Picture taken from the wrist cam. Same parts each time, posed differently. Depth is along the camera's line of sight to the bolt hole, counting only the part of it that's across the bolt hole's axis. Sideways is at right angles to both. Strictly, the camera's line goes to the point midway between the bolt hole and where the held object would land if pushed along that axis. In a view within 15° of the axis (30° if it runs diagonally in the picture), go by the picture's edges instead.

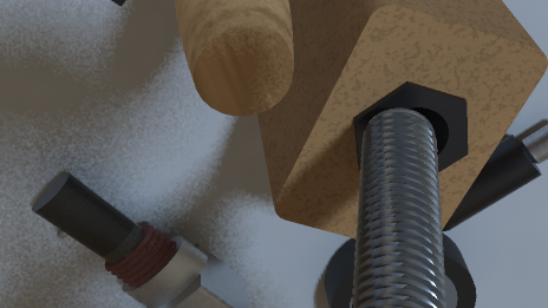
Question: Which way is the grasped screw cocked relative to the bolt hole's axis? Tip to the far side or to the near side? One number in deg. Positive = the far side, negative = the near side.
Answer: 7

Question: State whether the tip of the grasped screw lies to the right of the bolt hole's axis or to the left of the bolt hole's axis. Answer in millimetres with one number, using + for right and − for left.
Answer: -2.5

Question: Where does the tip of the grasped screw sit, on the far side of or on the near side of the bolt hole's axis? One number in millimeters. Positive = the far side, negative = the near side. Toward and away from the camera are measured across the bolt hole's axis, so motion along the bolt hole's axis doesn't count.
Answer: -6.3

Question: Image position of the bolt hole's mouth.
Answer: [412, 138]

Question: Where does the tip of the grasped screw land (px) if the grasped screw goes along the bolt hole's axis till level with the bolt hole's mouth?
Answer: [392, 122]

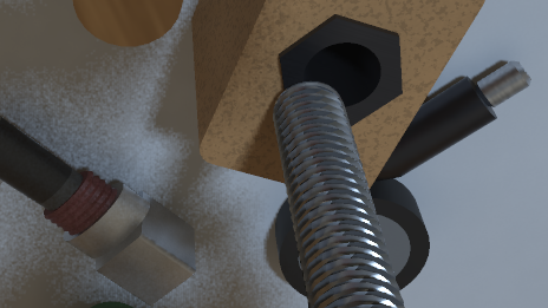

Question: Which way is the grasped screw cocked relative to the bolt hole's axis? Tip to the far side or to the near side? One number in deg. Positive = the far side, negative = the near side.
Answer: 0

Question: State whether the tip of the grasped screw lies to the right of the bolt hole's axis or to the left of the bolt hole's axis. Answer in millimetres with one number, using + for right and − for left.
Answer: -9.1

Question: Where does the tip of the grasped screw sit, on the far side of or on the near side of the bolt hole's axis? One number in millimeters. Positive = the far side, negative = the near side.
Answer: 6.0

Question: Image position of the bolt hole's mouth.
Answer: [342, 75]

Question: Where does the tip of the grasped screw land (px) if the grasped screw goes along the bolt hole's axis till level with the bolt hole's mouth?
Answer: [307, 108]

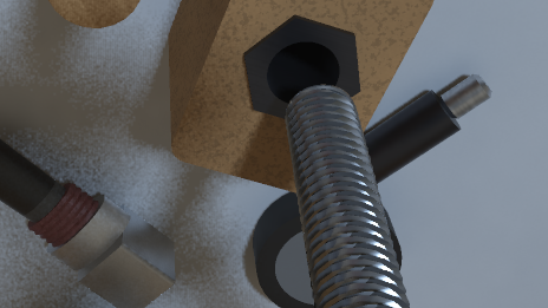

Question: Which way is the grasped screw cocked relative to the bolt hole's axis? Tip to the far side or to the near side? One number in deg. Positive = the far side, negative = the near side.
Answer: -2

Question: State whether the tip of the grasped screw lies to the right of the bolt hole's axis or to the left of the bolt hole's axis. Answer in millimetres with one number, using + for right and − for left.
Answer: 1.1

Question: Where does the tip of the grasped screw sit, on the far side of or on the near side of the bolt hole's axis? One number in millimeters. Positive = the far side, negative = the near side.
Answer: 4.5

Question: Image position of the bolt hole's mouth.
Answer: [303, 74]

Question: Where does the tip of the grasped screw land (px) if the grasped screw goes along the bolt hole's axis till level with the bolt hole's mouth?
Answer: [312, 88]
